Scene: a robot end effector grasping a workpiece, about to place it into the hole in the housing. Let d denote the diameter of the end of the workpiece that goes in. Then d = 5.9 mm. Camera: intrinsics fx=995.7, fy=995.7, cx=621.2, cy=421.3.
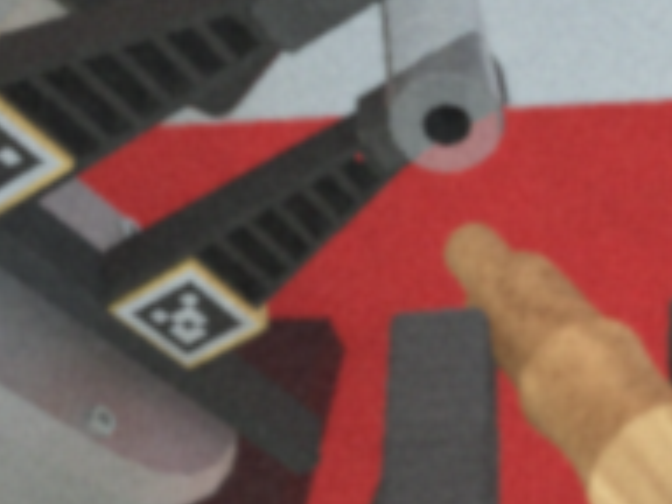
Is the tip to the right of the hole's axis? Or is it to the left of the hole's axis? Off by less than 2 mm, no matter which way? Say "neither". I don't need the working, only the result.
neither

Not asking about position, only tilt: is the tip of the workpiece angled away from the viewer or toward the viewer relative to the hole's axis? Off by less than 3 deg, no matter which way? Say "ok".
Away

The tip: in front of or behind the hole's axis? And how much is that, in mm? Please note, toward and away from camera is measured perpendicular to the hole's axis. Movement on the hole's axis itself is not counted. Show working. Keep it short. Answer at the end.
Tip at [471, 250], hole at [447, 125]
Gap along the axis ≈ 26.9 mm
Pushed straight in, it lands at [449, 100]
Its miss has a component of 24.7 px toward the viewer
Scale that way ≈ 7.29 px/mm
Offset = 24.7 / 7.29 = 3.4 mm
Answer: 3.4 mm in front

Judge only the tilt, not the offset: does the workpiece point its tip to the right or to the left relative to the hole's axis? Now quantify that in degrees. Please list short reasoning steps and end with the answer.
Tip at [471, 250]
30 mm back along its center line: [599, 398]
If it were straight, that would be at [506, 486]
The difference has a component of 101.5 px to the right
At about 12.17 px/mm, that's 101.5 / 12.17 = 8.3 mm
Its back end leans asin(8.3 / 30) = 16° that way, so its tip points to the left
Answer: 16 deg left

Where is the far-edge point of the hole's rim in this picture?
[450, 146]

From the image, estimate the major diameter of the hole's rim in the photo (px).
51

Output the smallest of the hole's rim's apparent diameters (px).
43

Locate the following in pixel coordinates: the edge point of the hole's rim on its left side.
[422, 128]

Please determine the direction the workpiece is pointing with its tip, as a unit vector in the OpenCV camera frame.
[-0.45, -0.52, 0.72]

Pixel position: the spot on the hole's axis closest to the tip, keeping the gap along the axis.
[468, 275]
